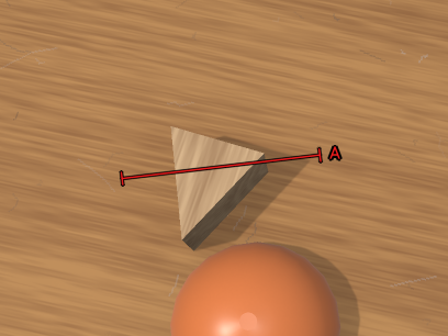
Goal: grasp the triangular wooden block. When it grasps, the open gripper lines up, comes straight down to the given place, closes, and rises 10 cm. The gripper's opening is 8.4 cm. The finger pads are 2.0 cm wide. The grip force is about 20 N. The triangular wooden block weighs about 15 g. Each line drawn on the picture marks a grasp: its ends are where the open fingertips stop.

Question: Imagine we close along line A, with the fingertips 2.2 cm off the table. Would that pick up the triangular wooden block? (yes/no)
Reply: yes
